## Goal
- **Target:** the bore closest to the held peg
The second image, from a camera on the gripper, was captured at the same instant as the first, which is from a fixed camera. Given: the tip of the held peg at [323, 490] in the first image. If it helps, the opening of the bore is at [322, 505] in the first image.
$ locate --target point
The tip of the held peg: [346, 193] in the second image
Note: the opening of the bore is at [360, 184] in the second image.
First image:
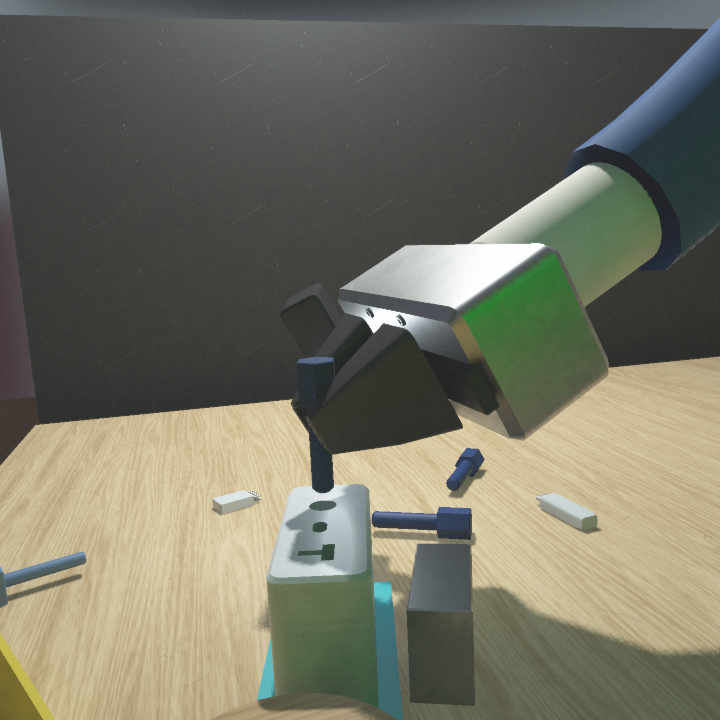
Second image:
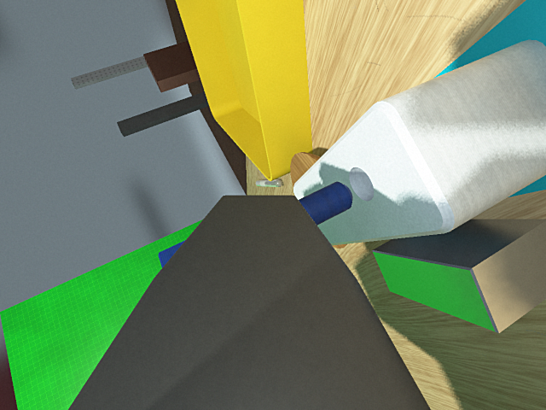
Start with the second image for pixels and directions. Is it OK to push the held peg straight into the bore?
Yes. It's lined up and straight, so slide it straight in.
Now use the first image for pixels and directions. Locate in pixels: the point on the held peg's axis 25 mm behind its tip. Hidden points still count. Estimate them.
[319, 432]
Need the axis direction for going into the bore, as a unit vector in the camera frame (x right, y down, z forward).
[0.05, 0.98, 0.17]
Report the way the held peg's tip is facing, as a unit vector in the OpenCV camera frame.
[0.05, 0.98, 0.17]
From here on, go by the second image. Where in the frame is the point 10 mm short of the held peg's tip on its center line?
[318, 207]
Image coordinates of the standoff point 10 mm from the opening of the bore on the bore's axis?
[334, 197]
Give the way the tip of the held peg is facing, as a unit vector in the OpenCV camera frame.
[0.88, -0.42, 0.22]
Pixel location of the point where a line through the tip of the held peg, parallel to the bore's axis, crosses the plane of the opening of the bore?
[362, 185]
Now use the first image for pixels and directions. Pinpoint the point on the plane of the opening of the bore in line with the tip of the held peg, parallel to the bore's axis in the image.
[324, 504]
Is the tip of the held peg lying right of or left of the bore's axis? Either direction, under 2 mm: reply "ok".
ok
